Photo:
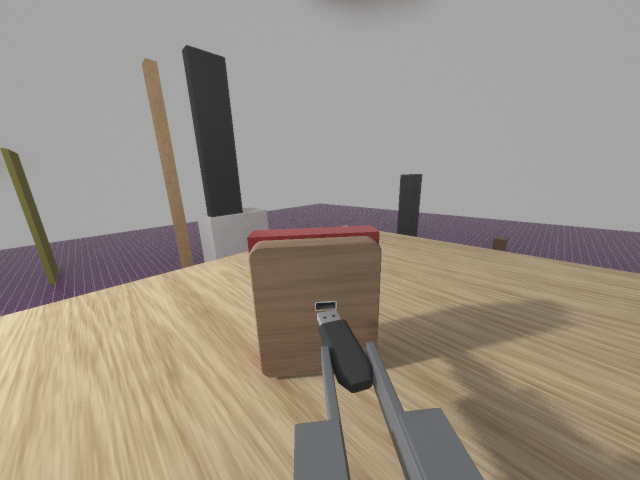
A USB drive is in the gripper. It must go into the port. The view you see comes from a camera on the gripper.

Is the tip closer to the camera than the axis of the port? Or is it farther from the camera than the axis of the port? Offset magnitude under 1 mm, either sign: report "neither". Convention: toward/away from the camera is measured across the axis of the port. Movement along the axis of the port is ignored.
farther

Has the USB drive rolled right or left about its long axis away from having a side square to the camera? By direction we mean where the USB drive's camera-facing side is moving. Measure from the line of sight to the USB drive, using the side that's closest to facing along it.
right

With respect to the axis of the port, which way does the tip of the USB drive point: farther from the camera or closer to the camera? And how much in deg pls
4° closer

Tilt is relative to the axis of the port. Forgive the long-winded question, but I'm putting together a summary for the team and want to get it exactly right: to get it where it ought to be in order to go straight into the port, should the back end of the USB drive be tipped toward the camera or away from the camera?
Toward

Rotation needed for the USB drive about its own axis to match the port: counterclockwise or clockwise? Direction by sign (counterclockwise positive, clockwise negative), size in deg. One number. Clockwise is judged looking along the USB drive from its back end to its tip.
-1

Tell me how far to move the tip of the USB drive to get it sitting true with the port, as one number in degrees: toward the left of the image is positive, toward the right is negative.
-10°

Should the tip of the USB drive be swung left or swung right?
It should be swung right.
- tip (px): (326, 314)
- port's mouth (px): (325, 305)
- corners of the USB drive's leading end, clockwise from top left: (316, 312), (336, 309), (336, 315), (317, 319)
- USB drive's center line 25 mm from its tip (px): (340, 343)
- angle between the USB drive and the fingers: 10°
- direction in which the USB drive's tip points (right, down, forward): [-0.26, -0.29, 0.92]
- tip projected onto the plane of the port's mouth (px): (325, 310)
